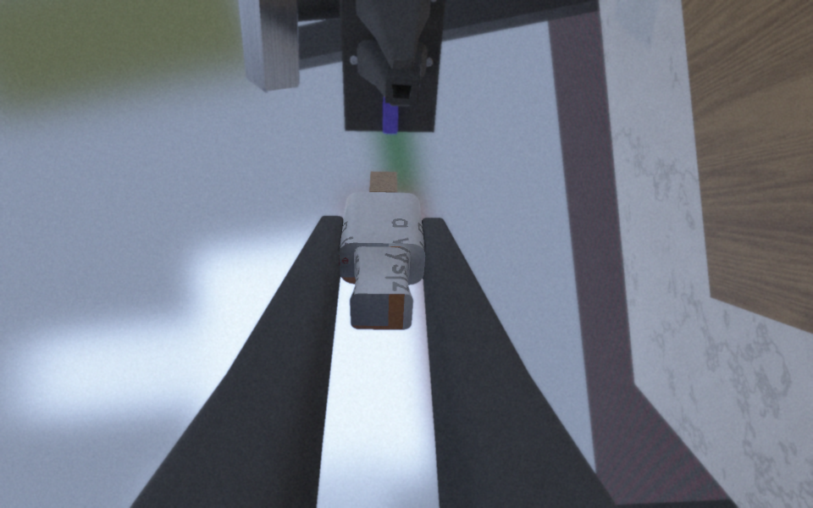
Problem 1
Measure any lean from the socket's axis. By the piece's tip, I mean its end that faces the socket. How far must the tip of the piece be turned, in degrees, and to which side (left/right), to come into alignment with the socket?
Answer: 5 degrees, right
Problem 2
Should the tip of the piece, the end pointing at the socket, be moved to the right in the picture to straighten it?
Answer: Yes
